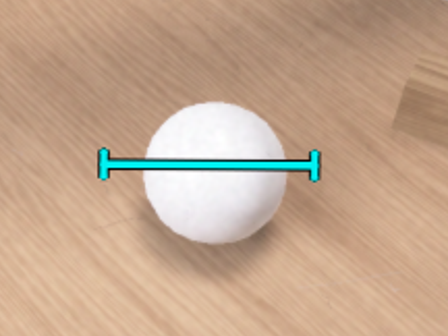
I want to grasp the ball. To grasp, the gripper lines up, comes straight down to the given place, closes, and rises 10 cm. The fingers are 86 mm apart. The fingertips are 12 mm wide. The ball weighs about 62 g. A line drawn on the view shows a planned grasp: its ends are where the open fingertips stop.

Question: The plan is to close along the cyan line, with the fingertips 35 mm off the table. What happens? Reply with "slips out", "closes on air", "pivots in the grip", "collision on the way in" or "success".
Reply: success
